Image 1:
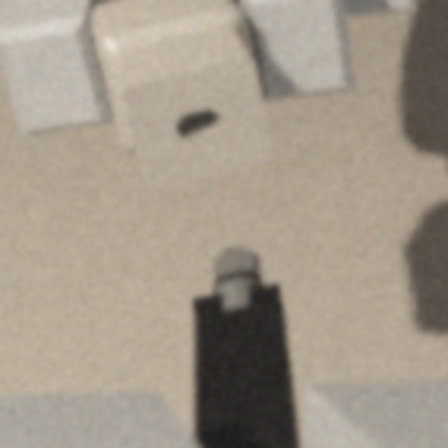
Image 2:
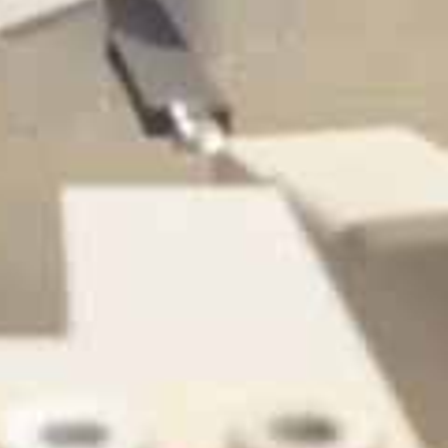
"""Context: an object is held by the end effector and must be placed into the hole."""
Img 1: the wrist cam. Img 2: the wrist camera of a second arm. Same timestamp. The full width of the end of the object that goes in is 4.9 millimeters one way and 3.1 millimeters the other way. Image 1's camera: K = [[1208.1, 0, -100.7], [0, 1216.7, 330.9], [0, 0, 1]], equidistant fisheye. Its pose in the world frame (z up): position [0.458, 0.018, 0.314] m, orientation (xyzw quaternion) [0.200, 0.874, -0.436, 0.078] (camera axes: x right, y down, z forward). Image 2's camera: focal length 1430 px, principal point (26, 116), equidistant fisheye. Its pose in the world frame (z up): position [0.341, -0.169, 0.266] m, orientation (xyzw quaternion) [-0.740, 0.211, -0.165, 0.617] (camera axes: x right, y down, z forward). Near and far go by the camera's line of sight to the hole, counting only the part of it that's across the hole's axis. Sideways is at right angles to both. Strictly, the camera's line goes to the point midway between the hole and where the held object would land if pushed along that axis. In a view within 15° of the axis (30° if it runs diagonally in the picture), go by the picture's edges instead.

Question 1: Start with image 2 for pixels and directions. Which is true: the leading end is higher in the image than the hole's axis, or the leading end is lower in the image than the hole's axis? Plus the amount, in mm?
lower, 0.8 mm
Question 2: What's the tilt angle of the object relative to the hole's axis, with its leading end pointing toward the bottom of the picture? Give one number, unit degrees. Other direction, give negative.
9
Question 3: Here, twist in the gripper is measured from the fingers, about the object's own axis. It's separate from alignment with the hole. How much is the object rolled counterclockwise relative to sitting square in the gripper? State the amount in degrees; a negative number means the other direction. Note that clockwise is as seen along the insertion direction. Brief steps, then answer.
Across its leading end, its midline runs from (194, 157) to (223, 157)
Square in the fingers, that would run from (194, 161) to (223, 153)
So it's rolled about 18° counterclockwise
Answer: 18
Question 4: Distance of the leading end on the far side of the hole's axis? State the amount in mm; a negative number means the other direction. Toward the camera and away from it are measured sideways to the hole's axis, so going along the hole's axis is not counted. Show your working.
Image 2: leading end at (208, 157), hole at (310, 225)
Image 1: leading end at (235, 253), hole at (198, 125)
Let g be the gap along the axis, d the offset away from image 2's camera, and s the offset downward in image 2
s ≈ 0.8 mm
In image 2 it looks 11.0 mm out along the axis: 0.51 g - 0.86 d + 0.01 s = 11.0
In image 1 it looks 13.2 mm out along the axis: 0.48 g + 0.46 d + 0.75 s = 13.2
Solving: g = 24.5 mm, d = 1.8 mm
Answer: 1.8
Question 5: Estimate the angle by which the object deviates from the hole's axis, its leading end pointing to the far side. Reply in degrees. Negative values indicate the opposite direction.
-3
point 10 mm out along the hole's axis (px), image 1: (214, 166)
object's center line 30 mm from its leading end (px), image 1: (247, 442)
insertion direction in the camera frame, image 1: [0.04, -0.59, 0.81]
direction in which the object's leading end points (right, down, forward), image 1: [0.20, -0.55, 0.81]
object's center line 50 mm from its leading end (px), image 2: (126, 13)
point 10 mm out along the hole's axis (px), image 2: (261, 186)
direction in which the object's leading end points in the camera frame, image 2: [0.08, 0.33, -0.94]
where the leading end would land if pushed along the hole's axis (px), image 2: (319, 246)
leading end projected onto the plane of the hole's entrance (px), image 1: (194, 139)
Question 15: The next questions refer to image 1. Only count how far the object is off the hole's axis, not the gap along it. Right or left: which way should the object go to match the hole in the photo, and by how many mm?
Right, 1.1 mm
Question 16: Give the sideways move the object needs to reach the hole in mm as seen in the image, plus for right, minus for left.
+1.1 mm
